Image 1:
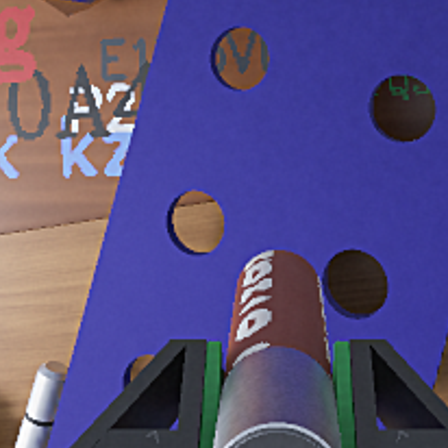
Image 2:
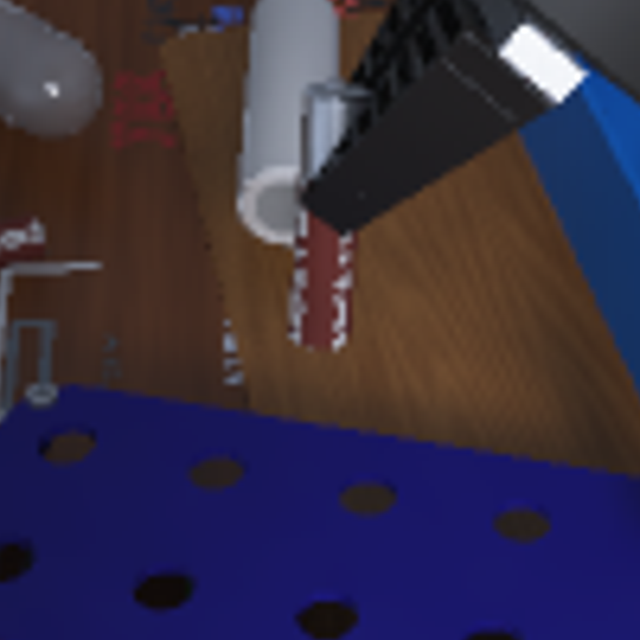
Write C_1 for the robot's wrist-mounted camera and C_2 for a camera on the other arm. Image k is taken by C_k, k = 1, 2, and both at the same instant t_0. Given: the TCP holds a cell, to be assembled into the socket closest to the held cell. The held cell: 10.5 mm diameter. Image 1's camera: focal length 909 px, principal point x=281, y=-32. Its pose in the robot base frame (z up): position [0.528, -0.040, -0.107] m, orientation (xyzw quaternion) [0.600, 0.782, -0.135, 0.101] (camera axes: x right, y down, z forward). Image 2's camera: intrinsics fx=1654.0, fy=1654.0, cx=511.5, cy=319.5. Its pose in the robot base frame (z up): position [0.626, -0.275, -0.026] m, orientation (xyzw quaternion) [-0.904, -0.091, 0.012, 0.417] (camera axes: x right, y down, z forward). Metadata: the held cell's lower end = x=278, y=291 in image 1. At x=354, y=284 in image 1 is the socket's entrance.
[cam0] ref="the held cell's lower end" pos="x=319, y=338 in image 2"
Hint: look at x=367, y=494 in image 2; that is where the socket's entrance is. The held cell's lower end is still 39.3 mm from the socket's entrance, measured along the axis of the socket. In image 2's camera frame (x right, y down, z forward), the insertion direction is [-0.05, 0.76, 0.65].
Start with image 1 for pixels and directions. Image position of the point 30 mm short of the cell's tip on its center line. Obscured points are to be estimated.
x=277, y=407

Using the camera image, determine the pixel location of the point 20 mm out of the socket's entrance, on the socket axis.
x=320, y=317

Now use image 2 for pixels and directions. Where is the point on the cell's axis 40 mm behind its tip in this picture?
x=334, y=113

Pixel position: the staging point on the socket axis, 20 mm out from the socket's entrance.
x=367, y=418

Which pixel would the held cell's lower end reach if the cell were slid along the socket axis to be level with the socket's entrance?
x=324, y=494

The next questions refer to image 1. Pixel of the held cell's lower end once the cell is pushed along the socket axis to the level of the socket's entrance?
x=356, y=233

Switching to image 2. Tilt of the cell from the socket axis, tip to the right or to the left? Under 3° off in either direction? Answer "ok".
Left

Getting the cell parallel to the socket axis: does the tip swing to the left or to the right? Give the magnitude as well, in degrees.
Right, 5°

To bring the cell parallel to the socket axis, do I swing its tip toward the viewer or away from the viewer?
Away

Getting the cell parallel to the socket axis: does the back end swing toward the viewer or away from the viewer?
Toward

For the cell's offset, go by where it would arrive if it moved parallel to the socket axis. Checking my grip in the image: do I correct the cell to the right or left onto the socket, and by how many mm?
Right, 8 mm

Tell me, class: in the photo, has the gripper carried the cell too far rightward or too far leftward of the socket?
It has carried it too far leftward.
